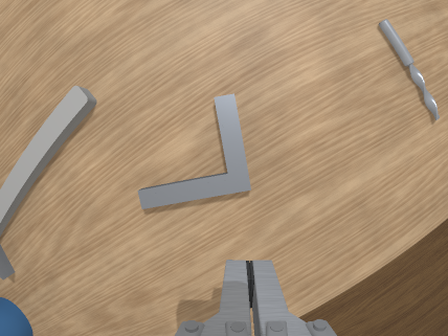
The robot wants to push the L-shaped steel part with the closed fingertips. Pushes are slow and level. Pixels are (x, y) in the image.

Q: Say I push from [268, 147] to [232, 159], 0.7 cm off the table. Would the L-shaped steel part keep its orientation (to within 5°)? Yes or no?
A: Yes

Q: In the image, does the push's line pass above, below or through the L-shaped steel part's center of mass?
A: Through it
